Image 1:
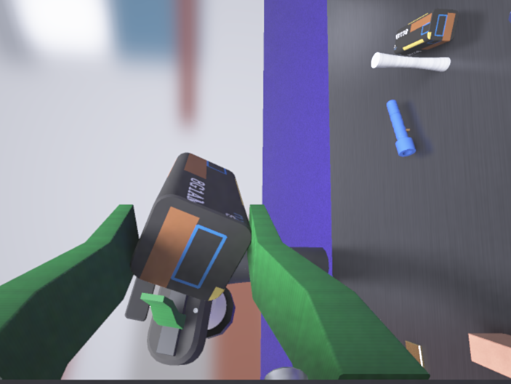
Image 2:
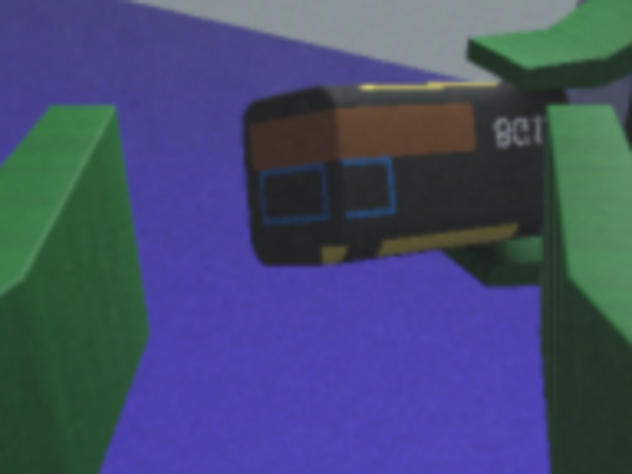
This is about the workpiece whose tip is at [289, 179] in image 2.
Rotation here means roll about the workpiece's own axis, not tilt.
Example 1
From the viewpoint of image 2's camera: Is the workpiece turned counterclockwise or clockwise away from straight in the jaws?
counterclockwise
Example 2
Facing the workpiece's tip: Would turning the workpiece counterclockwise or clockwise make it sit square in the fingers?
clockwise
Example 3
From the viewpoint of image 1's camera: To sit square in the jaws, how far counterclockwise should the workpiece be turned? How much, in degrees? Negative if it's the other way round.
25
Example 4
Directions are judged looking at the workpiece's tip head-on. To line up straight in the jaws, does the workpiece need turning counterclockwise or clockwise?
clockwise
